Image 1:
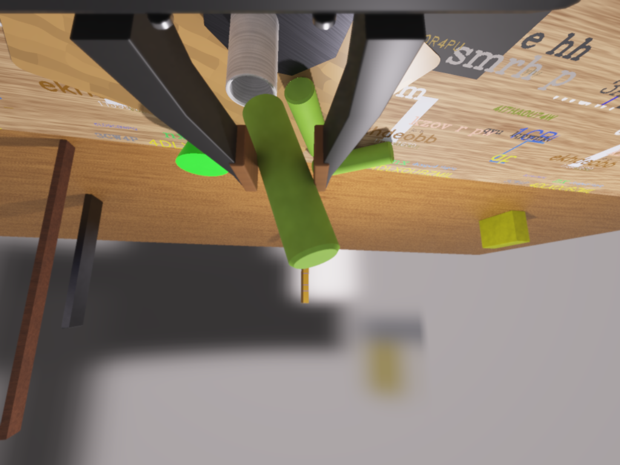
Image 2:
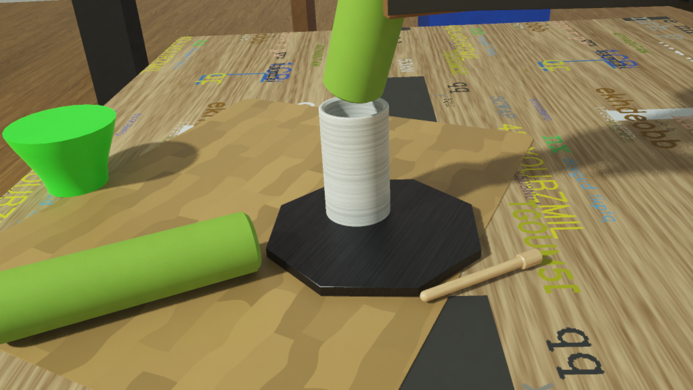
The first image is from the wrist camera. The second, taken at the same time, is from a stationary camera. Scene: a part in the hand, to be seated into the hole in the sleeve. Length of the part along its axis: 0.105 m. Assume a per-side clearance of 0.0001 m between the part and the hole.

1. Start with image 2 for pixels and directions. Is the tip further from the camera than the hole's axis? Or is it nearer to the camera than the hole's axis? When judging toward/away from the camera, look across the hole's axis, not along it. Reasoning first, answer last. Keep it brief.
Image 2: tip at [352, 87], hole at [353, 105]
Image 1: tip at [263, 110], hole at [251, 93]
Let g be the gap along the axis, d the offset away from image 2's camera, and s the offset to the right in image 2
s ≈ -0.1 mm
In image 2 it looks 7.9 mm out along the axis: 0.94 g + 0.34 d = 7.9
In image 1 it looks 7.7 mm across the axis (right is positive): -1.0 d - 0.03 s = 7.7
Solving: g = 11.2 mm, d = -7.7 mm
So: Nearer

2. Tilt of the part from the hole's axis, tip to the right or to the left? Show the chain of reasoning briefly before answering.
Tip at [352, 87]
30 mm back along its center line: [367, 25]
If it were straight, that would be at [349, 17]
The difference has a component of 17.3 px to the right
At about 2.45 px/mm, that's 17.3 / 2.45 = 7.1 mm
Its back end leans asin(7.1 / 30) = 14° that way, so its tip points to the left
So: Left

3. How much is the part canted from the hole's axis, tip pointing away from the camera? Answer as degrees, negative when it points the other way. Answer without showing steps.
16
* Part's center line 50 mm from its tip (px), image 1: [285, 172]
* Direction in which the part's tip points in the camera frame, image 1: [-0.31, -0.87, 0.37]
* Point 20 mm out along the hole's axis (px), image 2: [351, 62]
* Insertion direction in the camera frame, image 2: [0.05, 0.88, 0.47]
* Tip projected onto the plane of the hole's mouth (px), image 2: [353, 111]
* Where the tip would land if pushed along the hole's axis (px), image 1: [263, 94]
